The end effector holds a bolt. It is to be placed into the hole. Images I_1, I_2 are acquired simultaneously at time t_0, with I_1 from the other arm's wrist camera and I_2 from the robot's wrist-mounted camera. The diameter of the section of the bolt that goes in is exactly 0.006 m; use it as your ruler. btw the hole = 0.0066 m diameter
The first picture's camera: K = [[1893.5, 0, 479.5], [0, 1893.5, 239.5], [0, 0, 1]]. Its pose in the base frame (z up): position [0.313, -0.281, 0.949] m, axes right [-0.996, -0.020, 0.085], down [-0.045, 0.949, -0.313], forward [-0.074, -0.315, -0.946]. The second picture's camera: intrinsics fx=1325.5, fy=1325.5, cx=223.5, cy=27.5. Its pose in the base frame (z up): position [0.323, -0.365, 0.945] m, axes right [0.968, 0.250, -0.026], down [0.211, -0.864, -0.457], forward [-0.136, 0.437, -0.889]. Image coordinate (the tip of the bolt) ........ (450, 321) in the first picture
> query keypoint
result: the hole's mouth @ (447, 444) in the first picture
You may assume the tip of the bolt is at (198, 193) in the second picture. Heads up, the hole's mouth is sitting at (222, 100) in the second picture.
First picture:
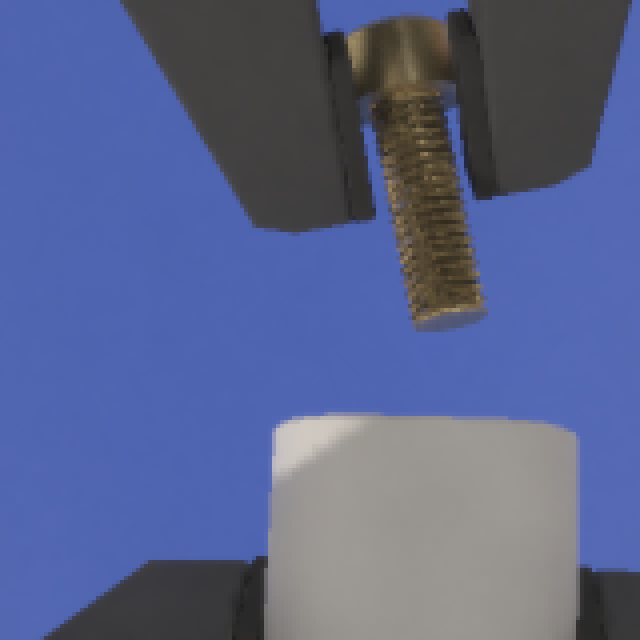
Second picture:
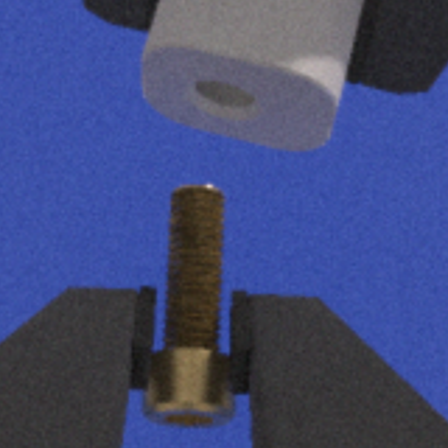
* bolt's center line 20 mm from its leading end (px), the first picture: (400, 74)
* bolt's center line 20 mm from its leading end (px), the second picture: (189, 385)
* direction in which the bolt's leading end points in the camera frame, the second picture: [0.03, -0.88, 0.48]
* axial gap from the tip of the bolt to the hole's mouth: 9.7 mm
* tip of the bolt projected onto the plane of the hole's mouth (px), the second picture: (221, 112)
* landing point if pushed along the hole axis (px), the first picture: (446, 451)

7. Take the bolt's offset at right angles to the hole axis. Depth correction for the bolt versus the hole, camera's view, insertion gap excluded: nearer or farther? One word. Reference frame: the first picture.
nearer

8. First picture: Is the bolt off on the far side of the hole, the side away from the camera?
Yes

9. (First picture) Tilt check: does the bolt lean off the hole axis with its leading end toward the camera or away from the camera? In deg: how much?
0°

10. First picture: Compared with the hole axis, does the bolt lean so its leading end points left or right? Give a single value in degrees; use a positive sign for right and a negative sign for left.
13

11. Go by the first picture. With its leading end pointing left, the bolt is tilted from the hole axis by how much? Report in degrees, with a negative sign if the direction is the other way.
-13

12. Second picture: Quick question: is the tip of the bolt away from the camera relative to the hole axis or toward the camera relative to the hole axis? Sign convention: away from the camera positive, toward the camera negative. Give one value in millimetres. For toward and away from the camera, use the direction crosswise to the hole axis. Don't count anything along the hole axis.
3.0

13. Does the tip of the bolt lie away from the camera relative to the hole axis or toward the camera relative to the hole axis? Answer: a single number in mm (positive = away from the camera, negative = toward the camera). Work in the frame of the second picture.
3.0
